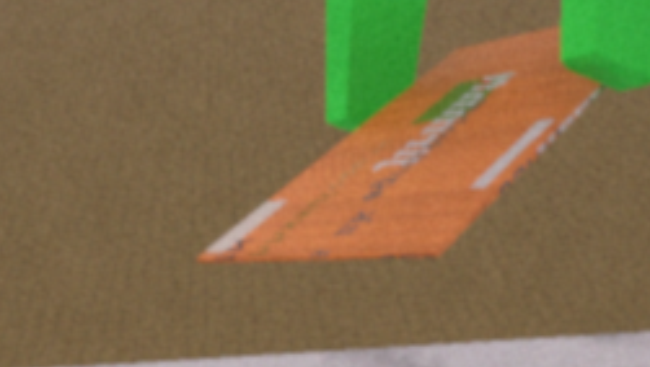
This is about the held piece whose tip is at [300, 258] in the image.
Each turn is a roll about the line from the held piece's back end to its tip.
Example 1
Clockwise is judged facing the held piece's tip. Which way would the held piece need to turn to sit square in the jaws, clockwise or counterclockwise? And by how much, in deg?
5° counterclockwise
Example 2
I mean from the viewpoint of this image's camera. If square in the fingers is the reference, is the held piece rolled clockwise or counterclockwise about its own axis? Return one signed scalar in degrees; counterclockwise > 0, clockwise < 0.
-5
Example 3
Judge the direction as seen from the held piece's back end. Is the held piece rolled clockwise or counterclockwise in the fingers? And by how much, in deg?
5° counterclockwise
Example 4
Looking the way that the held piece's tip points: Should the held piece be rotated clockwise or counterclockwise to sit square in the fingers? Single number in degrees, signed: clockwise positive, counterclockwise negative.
5
